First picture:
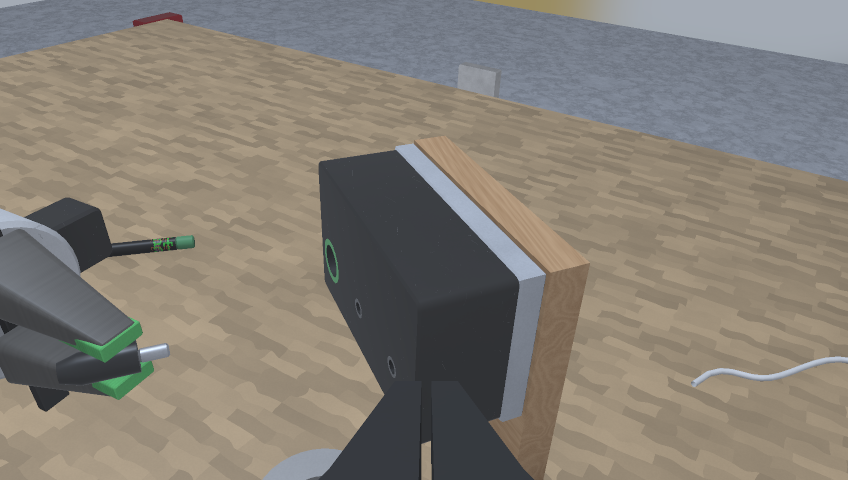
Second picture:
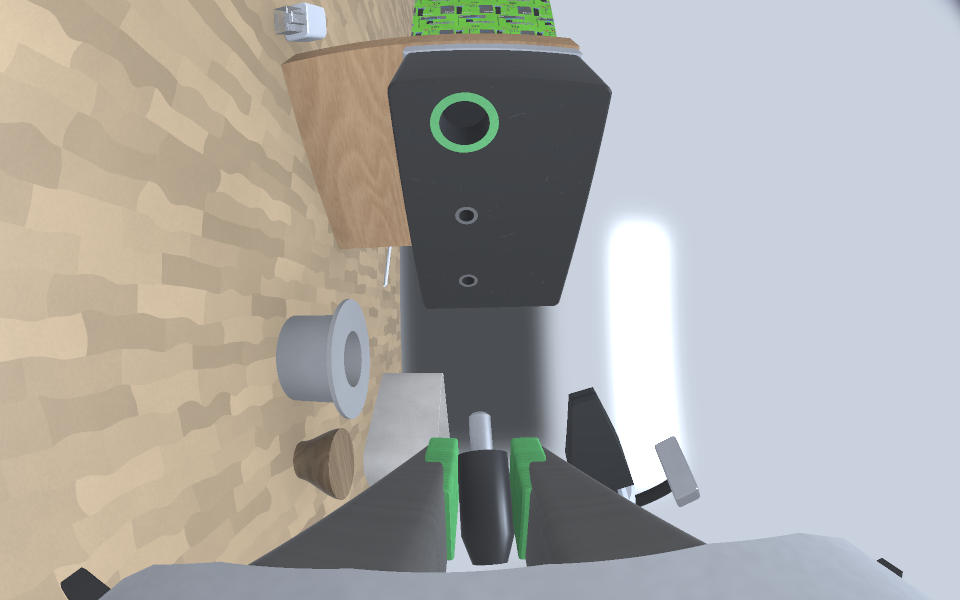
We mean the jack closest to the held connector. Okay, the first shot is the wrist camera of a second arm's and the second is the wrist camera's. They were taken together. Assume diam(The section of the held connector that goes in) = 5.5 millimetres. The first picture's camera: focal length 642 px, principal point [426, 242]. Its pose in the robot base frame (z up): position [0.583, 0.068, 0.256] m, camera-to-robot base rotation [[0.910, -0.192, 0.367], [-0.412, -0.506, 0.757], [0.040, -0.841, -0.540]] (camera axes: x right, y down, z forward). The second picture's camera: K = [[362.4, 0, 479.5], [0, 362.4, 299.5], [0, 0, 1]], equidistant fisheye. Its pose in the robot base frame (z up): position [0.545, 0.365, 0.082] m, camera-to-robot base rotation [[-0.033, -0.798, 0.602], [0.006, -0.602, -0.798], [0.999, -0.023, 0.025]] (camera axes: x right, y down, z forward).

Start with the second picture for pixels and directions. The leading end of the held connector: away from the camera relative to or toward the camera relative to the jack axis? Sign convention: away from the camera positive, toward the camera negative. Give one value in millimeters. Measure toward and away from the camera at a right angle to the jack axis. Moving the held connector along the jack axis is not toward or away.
0.0
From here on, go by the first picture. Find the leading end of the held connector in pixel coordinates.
[169, 349]
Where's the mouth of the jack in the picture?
[358, 308]
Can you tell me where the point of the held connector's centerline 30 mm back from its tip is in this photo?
[82, 368]
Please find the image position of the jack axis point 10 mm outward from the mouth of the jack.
[336, 313]
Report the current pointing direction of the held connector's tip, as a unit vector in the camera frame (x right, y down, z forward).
[0.91, -0.17, 0.39]
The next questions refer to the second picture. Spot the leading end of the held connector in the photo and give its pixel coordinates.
[479, 414]
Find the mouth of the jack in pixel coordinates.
[466, 215]
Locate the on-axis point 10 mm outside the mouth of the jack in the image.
[466, 233]
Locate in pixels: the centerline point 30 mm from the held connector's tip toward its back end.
[487, 531]
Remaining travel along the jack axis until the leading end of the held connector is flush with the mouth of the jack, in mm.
76.8 mm
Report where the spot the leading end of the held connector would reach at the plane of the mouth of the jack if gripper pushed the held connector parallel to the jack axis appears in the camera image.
[472, 215]
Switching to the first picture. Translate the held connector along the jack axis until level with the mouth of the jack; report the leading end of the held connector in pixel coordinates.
[358, 304]
